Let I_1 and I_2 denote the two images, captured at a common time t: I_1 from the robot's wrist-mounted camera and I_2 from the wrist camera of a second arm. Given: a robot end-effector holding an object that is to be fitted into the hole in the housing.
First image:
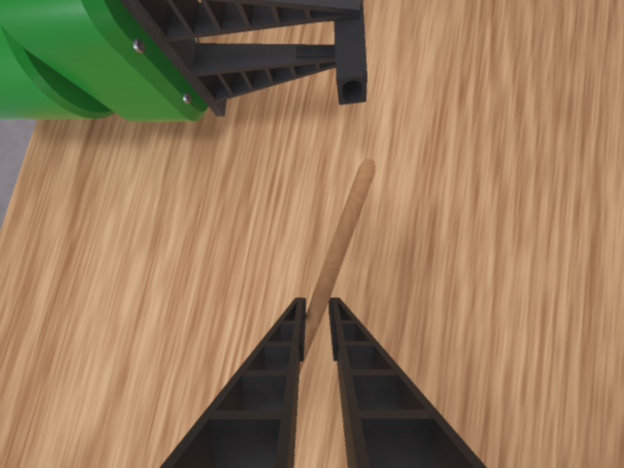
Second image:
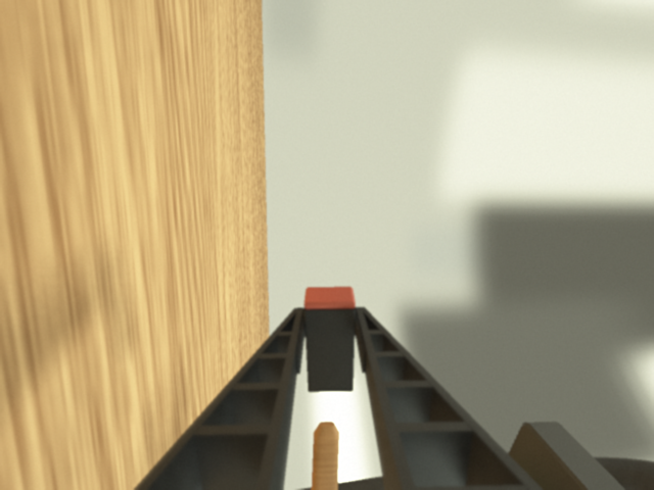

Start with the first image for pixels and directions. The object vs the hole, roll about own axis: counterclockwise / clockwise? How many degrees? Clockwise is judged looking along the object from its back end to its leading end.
Clockwise, 7.7°
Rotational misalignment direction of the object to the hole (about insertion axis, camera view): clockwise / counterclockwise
clockwise
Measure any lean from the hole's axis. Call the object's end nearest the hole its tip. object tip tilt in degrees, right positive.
22.1
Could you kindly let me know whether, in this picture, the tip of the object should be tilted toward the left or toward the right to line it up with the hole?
The tip should be tilted toward the left.
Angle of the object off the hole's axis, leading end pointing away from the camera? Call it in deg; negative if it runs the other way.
-2.3
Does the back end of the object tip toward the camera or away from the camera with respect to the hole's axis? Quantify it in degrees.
Away, 2.3°
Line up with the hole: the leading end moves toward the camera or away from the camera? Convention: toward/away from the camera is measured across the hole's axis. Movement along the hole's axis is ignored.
Toward
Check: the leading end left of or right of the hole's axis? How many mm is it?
Right, 5 mm
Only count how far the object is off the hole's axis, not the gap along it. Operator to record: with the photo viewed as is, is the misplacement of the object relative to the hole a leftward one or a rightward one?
Rightward
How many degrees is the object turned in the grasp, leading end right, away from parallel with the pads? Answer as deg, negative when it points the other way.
20.6
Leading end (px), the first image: [369, 161]
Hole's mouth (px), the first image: [352, 91]
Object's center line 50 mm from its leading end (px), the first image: [326, 282]
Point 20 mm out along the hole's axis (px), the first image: [354, 136]
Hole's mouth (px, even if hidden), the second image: [330, 380]
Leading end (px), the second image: [326, 423]
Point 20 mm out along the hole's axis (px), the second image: [330, 417]
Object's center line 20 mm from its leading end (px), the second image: [325, 469]
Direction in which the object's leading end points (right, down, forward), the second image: [0.04, -1.00, 0.01]
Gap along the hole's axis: 30 mm
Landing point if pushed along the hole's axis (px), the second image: [326, 370]
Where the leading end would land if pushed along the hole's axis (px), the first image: [365, 92]
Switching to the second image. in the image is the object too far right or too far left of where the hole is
too far left
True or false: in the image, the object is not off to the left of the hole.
False
